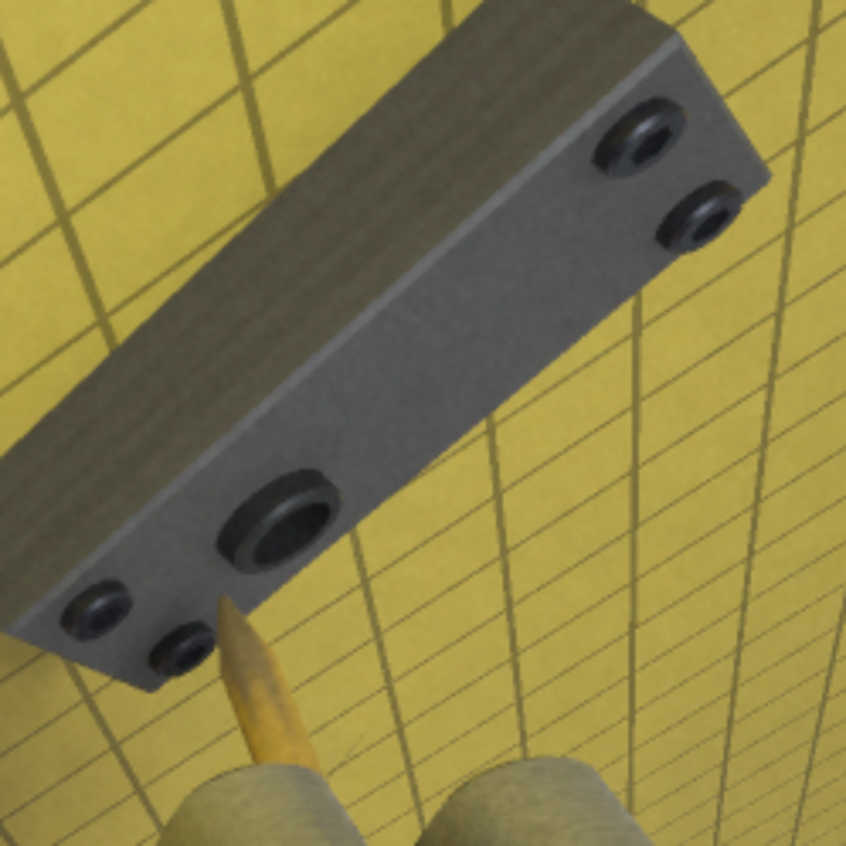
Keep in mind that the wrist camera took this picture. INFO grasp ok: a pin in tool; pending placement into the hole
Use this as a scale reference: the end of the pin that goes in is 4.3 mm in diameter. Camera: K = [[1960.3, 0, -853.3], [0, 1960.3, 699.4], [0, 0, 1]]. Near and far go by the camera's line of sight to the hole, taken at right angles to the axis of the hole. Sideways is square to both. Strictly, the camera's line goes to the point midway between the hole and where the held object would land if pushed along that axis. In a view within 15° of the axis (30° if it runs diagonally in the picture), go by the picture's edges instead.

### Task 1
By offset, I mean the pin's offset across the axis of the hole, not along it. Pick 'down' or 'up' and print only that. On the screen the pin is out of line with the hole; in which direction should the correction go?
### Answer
up
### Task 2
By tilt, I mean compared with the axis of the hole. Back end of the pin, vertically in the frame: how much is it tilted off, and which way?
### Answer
18°, down
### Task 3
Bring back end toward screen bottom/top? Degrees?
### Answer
Toward screen top, 18°
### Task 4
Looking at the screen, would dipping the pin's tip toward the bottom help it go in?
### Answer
Yes
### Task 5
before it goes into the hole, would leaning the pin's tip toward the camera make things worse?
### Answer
no
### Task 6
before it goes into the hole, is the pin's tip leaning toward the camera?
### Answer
no
